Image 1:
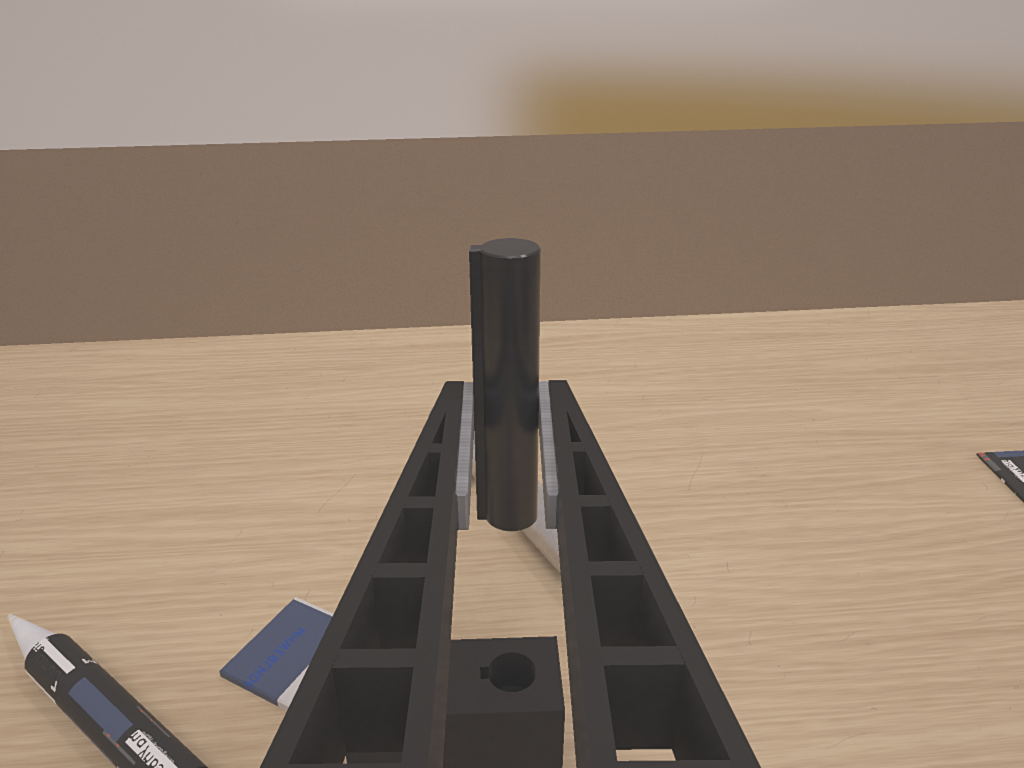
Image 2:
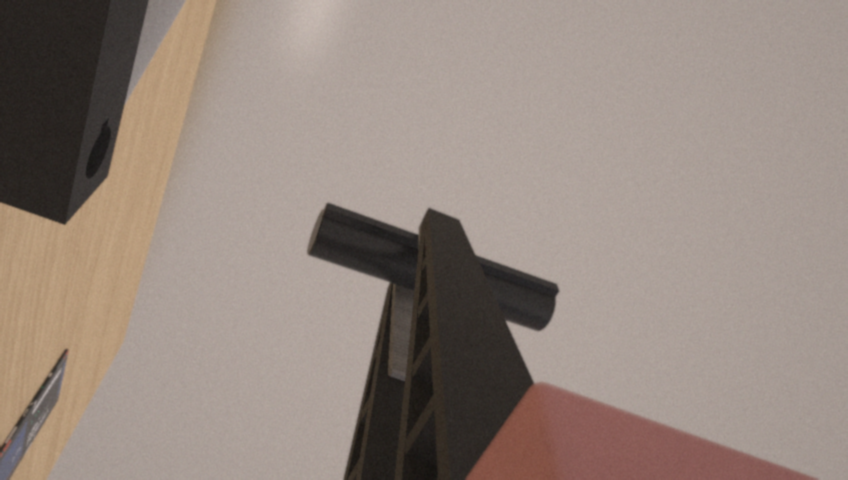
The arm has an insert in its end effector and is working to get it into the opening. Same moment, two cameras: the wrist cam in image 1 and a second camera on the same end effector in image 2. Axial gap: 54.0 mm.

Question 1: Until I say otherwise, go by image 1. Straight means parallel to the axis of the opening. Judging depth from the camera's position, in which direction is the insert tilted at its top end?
Away from the camera's position

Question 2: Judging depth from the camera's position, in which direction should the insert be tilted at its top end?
Toward the camera's position

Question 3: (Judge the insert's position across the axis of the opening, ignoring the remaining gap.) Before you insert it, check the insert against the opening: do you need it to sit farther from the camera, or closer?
Closer

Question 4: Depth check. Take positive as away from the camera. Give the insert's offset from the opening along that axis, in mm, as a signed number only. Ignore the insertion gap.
+1.3

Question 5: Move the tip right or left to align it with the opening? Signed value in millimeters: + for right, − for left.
-0.1
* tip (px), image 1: [511, 516]
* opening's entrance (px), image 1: [511, 671]
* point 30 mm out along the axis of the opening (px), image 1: [511, 592]
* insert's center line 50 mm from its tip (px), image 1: [510, 327]
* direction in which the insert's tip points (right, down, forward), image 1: [0.01, 0.89, 0.45]
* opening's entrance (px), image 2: [98, 152]
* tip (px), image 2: [314, 231]
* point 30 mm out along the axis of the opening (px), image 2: [222, 199]
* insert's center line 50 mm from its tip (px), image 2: [488, 290]
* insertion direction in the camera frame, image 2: [-0.91, -0.35, -0.21]
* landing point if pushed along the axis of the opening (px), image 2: [100, 151]
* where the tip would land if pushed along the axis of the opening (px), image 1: [512, 667]

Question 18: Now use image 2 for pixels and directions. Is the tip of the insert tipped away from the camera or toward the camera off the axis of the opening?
toward

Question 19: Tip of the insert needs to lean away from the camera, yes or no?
Yes
